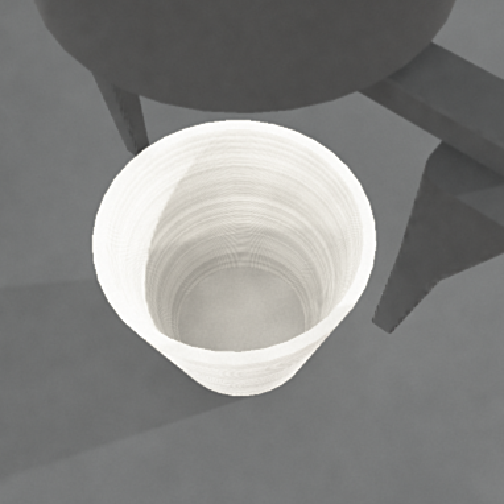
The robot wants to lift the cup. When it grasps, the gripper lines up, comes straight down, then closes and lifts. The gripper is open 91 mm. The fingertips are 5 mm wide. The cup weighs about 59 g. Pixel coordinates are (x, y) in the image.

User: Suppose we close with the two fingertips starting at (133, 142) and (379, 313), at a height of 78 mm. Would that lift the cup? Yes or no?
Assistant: No
